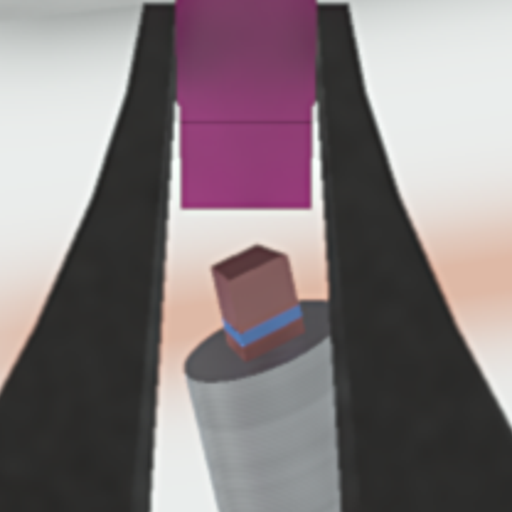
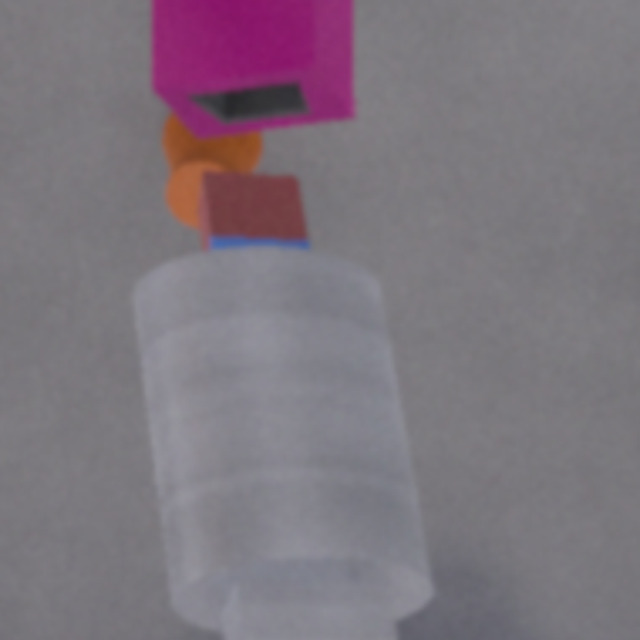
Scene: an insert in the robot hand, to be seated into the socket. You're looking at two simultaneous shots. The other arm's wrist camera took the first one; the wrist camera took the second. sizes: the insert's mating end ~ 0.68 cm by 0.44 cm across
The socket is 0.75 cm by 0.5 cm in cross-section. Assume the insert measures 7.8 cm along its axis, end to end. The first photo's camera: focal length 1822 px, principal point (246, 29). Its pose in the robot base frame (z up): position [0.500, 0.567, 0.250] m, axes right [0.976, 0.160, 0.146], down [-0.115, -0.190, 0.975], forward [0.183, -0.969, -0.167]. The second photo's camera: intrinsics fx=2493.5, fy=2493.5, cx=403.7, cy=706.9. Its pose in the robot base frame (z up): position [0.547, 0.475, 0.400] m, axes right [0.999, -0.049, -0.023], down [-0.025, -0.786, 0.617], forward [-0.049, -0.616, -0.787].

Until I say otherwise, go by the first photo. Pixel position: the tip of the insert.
(245, 260)
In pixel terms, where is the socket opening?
(246, 179)
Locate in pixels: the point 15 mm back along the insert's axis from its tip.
(276, 397)
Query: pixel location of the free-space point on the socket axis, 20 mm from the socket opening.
(246, 342)
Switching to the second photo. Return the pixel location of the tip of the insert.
(242, 191)
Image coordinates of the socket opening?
(254, 104)
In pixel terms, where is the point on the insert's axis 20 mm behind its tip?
(280, 440)
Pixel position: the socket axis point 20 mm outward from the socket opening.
(256, 377)
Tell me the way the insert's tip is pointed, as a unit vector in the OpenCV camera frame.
[-0.15, -0.90, 0.41]
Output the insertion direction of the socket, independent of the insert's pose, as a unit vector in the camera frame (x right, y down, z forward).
[-0.02, -0.99, 0.16]
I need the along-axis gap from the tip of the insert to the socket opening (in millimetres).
7 mm
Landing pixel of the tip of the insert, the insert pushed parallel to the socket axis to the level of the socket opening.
(241, 89)
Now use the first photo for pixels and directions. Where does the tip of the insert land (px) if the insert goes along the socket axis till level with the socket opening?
(245, 196)
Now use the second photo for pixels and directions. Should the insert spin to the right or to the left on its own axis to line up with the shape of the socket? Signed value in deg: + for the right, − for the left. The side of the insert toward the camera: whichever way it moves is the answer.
-34
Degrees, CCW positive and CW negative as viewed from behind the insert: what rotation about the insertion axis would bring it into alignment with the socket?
34°
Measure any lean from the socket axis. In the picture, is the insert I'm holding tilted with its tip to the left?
Yes
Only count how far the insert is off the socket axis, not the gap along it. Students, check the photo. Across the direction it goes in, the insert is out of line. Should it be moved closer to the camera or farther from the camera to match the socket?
Farther
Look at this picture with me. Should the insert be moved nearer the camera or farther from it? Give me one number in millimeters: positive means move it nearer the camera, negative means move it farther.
-3 mm
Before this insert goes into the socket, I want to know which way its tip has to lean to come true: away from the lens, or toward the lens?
Toward the lens
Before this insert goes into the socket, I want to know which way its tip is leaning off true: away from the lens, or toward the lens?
Away from the lens
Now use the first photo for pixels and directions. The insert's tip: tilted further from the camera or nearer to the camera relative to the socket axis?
Further
